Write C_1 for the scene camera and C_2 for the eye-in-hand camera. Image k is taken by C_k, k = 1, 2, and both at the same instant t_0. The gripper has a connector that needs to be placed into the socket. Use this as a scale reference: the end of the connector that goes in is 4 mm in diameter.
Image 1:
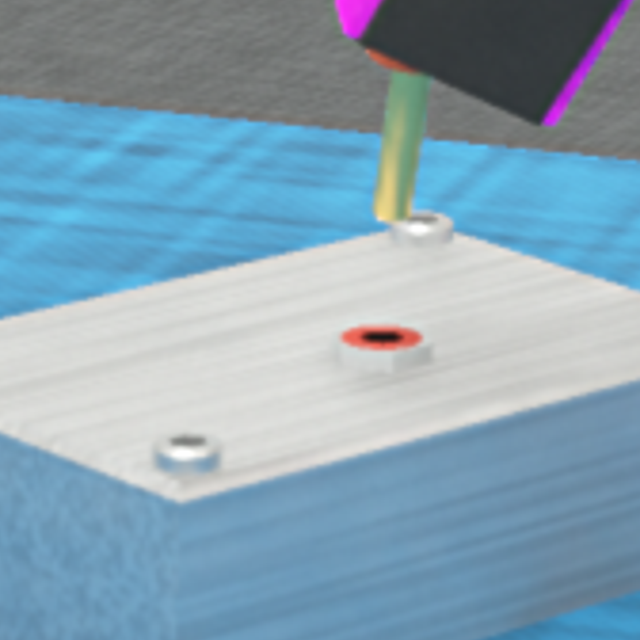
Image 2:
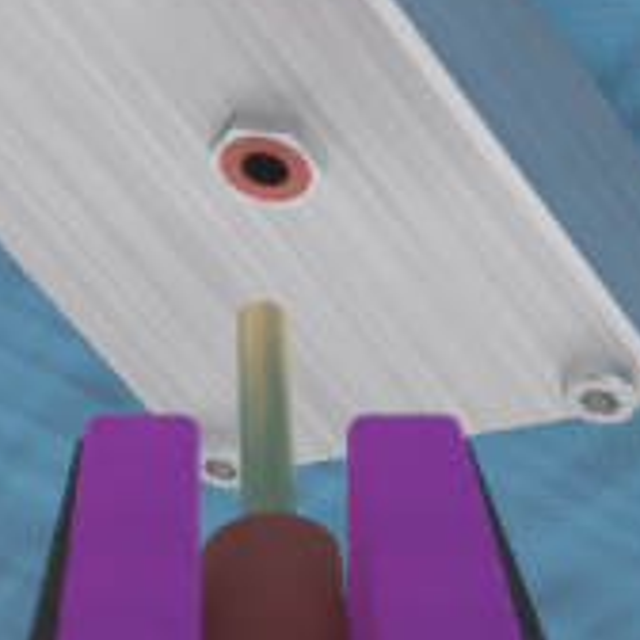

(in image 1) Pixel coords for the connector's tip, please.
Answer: (390, 216)
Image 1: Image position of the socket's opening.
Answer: (381, 337)
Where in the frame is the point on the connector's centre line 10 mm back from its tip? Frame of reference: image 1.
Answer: (404, 126)
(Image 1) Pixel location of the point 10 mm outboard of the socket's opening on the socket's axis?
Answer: (384, 240)
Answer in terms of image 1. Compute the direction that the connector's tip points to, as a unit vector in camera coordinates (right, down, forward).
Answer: [-0.16, 0.92, 0.36]
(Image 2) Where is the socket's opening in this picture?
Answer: (264, 169)
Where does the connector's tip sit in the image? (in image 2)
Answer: (261, 312)
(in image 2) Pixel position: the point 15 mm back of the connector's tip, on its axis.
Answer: (269, 511)
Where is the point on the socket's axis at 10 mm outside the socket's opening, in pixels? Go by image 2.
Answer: (243, 274)
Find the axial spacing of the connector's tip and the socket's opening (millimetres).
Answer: 13.0
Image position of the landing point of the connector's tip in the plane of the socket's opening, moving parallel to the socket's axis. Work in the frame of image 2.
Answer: (287, 171)
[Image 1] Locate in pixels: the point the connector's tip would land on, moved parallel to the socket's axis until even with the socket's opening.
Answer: (387, 343)
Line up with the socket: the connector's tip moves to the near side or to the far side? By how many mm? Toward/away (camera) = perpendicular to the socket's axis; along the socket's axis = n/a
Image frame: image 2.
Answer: 0.5 mm to the far side
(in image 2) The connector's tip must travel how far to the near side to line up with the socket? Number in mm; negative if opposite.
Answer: -0.5
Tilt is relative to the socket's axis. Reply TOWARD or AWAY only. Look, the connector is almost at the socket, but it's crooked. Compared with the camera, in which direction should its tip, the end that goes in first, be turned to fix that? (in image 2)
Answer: TOWARD
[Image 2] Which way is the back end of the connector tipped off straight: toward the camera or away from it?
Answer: The back end is tipped toward the camera.
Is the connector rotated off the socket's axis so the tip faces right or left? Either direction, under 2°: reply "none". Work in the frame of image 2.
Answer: left
